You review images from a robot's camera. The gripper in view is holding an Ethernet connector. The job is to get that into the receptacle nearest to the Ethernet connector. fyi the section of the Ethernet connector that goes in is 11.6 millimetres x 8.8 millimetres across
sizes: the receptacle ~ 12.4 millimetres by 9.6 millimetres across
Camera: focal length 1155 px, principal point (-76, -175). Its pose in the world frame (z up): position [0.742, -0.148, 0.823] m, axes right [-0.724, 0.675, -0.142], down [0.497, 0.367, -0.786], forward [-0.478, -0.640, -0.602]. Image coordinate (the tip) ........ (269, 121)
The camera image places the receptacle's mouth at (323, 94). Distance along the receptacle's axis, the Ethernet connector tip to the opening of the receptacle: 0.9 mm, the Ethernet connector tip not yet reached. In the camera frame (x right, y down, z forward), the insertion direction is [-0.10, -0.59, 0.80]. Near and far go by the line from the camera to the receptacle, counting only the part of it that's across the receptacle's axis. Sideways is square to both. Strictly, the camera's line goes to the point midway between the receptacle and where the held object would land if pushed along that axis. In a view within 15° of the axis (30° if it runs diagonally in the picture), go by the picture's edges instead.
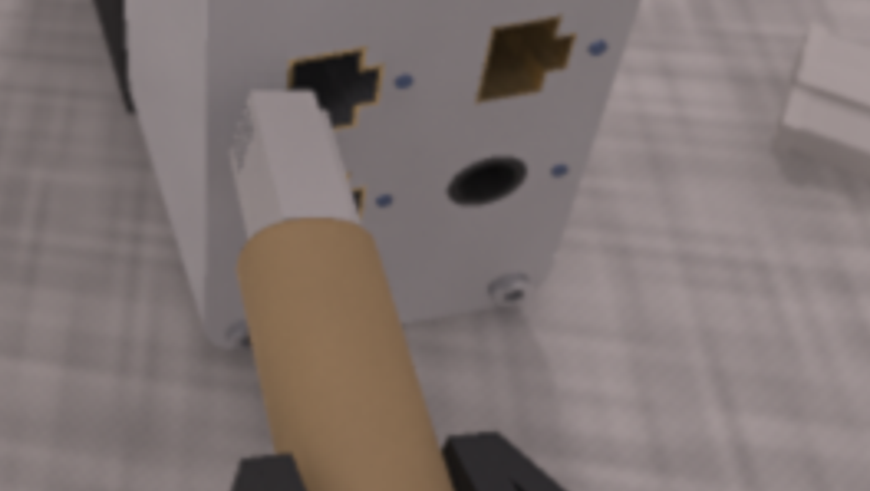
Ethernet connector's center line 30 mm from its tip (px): (344, 409)
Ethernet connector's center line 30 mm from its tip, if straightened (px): (384, 394)
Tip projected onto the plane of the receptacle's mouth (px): (266, 114)

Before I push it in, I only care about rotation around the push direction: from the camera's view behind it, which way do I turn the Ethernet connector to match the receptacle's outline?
Counterclockwise

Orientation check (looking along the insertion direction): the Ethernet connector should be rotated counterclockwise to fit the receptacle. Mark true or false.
True

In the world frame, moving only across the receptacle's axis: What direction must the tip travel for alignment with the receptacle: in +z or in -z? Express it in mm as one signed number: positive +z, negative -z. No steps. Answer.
2

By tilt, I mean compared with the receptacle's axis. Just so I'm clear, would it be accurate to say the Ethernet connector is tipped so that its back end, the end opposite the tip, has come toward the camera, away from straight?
No

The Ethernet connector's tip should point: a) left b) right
a

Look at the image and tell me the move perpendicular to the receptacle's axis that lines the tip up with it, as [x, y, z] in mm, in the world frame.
[-4.9, 3.7, 1.8]

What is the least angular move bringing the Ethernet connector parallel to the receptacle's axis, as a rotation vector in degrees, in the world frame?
[3, -2, 6]

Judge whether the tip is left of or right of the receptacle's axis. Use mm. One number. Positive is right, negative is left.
-6
